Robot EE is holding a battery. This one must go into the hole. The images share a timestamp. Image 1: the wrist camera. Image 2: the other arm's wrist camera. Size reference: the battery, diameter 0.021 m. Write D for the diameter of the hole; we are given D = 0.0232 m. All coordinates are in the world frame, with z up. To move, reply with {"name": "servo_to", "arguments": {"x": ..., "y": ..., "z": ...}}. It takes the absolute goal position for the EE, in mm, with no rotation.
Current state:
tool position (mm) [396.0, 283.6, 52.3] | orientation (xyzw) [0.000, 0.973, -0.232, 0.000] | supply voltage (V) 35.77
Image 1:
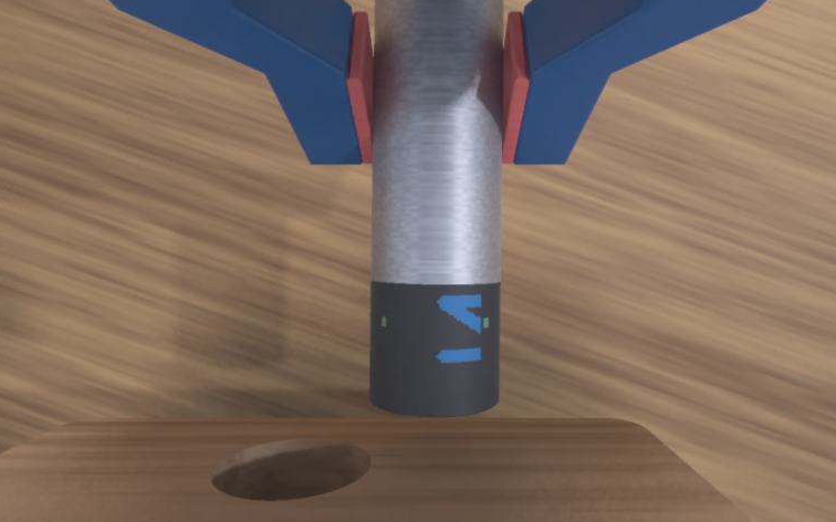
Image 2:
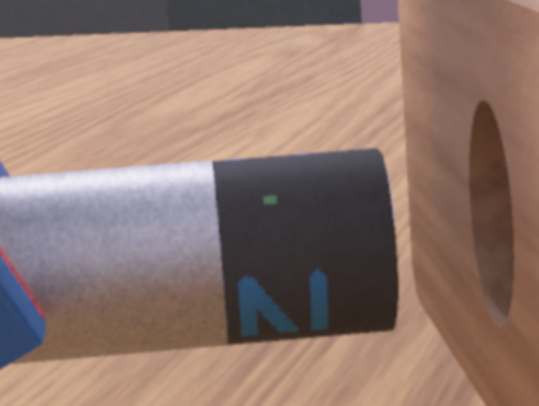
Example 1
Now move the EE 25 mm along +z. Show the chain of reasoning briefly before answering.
Now at [396.0, 283.6, 52.3]
Move by [0.0, 0.0, 25.0]
x: 396.0 + 0.0 = 396.0
y: 283.6 + 0.0 = 283.6
z: 52.3 + 25.0 = 77.3
Answer: {"name": "servo_to", "arguments": {"x": 396.0, "y": 283.6, "z": 77.3}}
